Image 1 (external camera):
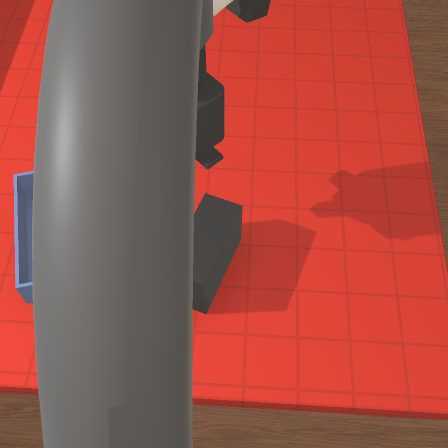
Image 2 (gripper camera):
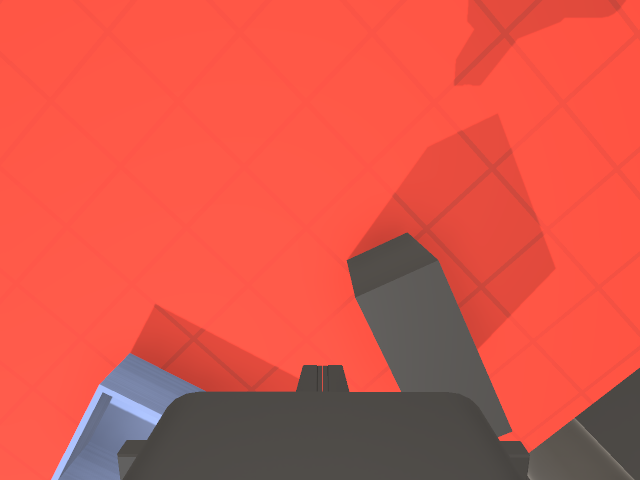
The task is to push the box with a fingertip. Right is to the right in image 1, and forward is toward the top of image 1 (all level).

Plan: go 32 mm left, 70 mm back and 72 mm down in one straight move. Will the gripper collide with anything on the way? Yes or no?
No
